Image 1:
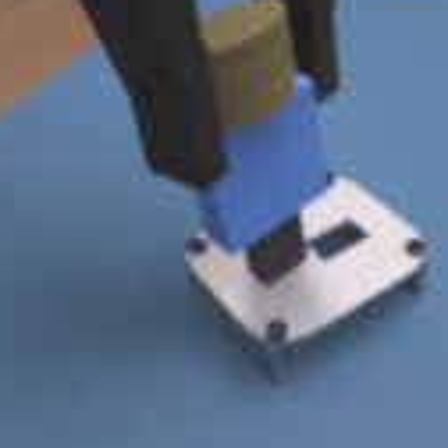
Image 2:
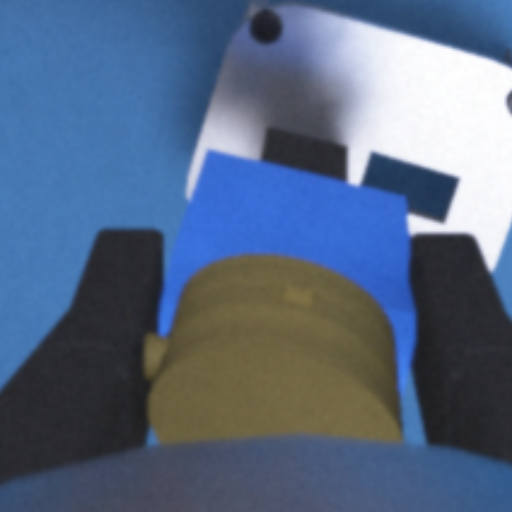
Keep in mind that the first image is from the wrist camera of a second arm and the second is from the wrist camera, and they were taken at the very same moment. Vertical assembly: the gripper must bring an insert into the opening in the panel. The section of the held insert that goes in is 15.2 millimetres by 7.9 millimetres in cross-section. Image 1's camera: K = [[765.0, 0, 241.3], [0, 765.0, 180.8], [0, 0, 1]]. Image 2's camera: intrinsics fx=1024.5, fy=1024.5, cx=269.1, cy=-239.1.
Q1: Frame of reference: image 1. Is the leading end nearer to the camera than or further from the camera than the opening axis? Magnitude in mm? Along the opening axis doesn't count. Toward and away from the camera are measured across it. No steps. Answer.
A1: Nearer, 11.6 mm
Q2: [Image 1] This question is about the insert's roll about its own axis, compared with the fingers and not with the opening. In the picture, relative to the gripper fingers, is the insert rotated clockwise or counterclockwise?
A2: It's rotated clockwise.
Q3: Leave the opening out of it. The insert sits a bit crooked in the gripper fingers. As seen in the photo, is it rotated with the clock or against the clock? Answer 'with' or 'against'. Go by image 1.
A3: with
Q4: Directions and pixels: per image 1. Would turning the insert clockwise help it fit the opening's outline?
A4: Yes.
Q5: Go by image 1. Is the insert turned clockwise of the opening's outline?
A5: No.
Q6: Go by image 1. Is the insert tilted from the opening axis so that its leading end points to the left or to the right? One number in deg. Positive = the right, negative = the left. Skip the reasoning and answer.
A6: 6
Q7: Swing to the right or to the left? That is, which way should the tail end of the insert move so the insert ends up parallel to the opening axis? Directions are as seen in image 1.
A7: Right
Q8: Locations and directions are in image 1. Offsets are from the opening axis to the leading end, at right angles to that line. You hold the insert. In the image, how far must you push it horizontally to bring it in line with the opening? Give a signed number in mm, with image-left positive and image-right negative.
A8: -16.5 mm
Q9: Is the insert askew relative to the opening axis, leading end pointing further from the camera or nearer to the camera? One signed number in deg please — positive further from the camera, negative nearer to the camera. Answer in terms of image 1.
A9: -2
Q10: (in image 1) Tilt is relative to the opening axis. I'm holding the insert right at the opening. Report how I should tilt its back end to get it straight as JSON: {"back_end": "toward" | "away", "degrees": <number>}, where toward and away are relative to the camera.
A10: {"back_end": "toward", "degrees": 2}
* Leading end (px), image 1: (279, 267)
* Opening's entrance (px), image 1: (337, 239)
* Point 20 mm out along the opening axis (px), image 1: (337, 185)
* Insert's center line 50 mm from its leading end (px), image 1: (247, 115)
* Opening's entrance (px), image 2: (408, 187)
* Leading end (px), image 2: (303, 155)
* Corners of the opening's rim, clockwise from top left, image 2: (370, 149), (462, 177), (445, 225), (354, 198)
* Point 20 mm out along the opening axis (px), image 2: (419, 255)
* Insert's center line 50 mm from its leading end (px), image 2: (287, 310)
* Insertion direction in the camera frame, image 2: [0.05, -0.14, 0.99]
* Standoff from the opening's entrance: 0.9 mm
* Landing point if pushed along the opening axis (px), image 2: (303, 153)
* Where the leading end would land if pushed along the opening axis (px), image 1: (279, 269)
